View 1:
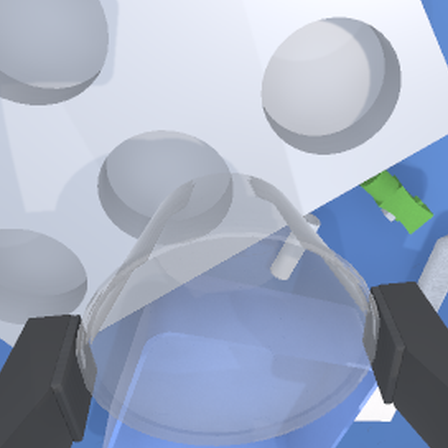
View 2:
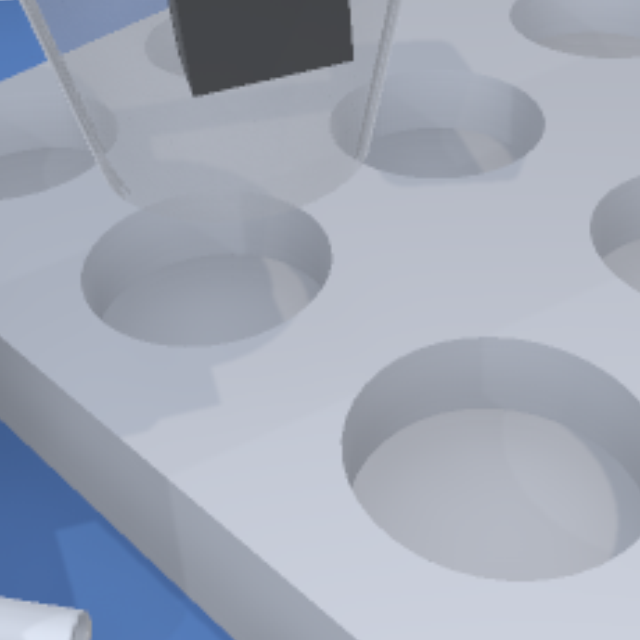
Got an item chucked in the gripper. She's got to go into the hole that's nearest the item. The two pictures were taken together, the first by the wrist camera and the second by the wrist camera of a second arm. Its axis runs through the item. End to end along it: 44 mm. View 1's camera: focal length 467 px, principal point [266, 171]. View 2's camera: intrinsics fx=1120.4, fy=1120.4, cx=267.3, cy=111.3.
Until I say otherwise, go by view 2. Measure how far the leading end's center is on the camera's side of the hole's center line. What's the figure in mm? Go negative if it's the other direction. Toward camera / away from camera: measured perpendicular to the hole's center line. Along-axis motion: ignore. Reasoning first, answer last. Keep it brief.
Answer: View 2: leading end at [234, 142], hole at [206, 261]
View 1: leading end at [226, 238], hole at [166, 191]
Let g be the gap along the axis, d the offset away from view 2's camera, and s the offset to the right in view 2
s ≈ 7.7 mm
In view 2 it looks 19.0 mm out along the axis: 0.8 g + 0.6 d - 0.01 s = 19.0
In view 1 it looks 19.5 mm across the axis (right is positive): -0.99 d - 0.11 s = 19.5
Solving: g = 39.3 mm, d = -20.6 mm
Answer: 20.6

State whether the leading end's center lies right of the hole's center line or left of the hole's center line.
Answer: Right
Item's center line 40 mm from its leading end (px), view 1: [233, 341]
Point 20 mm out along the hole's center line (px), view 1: [162, 221]
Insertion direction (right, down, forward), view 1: [-0.12, -0.48, 0.87]
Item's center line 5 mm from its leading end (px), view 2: [231, 117]
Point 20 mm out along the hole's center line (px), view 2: [195, 178]
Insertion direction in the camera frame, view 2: [0.08, 0.86, 0.50]
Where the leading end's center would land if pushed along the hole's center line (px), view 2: [254, 322]
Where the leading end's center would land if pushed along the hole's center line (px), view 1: [222, 175]
